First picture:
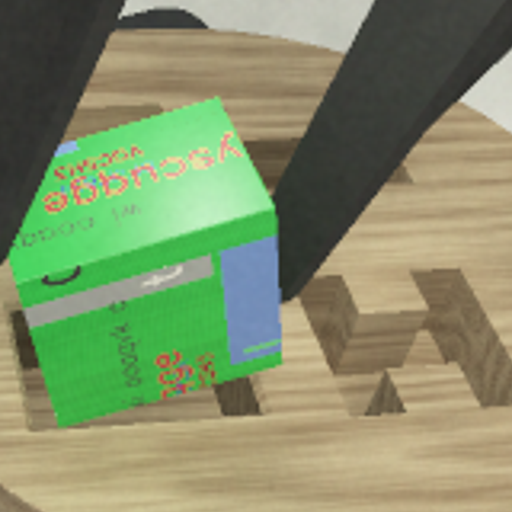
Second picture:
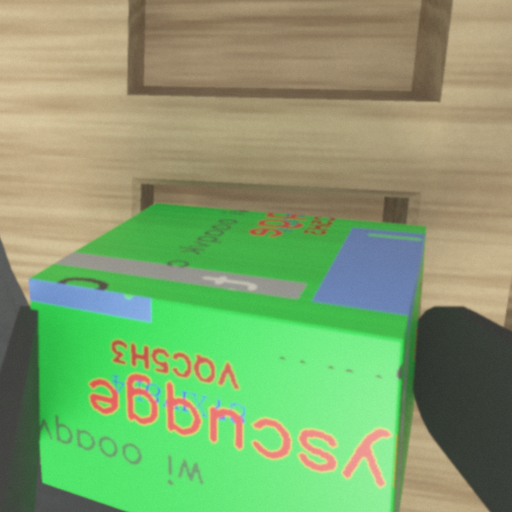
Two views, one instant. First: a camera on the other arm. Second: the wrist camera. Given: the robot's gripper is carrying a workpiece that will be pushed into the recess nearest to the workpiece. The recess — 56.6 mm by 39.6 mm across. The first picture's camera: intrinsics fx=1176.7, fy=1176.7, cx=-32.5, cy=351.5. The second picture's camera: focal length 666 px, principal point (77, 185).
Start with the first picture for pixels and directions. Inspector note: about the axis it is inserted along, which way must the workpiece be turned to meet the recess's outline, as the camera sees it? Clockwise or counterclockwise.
clockwise

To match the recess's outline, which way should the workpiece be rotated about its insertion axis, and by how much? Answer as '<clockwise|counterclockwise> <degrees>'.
clockwise 3

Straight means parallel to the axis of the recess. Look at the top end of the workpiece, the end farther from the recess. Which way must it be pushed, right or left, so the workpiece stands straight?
Right

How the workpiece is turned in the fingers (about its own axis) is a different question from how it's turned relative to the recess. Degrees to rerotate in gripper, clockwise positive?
+3°

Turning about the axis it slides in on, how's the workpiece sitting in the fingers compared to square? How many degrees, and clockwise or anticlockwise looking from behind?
3 degrees anticlockwise

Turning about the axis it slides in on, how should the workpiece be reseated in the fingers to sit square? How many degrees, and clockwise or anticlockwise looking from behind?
3 degrees clockwise

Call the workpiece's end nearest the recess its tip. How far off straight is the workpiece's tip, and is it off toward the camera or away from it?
7°, away from the camera

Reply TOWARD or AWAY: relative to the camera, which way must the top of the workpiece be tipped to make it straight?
AWAY

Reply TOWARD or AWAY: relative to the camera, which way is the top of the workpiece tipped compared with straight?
TOWARD

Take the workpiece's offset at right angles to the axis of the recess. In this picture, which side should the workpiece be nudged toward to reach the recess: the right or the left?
It should be nudged toward the left.

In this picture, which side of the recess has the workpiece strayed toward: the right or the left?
It has strayed toward the right.

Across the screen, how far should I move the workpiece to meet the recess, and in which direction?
3.0 mm to the left
